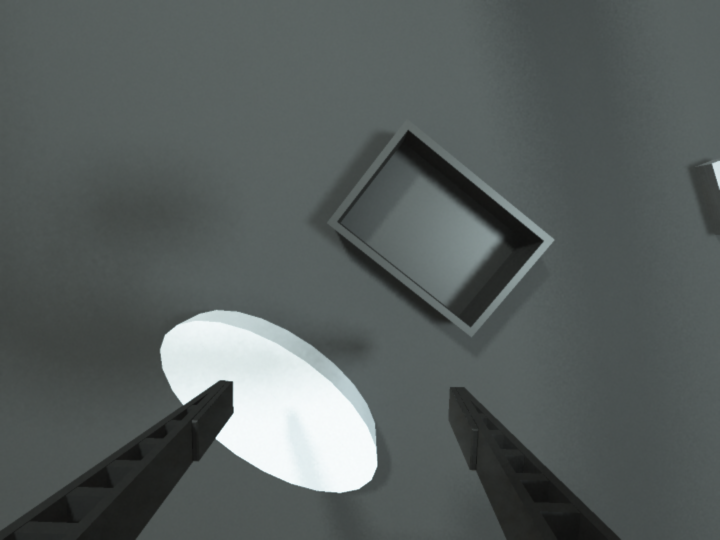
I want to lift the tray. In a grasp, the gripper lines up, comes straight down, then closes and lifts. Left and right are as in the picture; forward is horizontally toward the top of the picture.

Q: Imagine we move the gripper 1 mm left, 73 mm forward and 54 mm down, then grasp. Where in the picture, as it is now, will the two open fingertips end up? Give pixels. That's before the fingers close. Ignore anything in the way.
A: (262, 233) and (429, 236)

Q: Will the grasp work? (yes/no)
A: yes

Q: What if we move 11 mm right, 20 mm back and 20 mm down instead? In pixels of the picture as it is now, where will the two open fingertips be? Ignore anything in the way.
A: (272, 415) and (461, 421)

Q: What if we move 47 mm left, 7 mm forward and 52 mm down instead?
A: (186, 344) and (348, 348)

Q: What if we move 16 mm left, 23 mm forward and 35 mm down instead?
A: (227, 327) and (405, 331)

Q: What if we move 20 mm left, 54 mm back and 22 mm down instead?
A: (216, 476) and (398, 482)

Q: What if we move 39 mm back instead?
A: (237, 479) and (446, 485)

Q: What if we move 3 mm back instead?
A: (234, 402) and (448, 408)

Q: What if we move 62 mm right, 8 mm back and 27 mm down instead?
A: (372, 389) and (557, 394)

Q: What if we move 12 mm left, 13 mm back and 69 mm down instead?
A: (255, 367) and (404, 371)
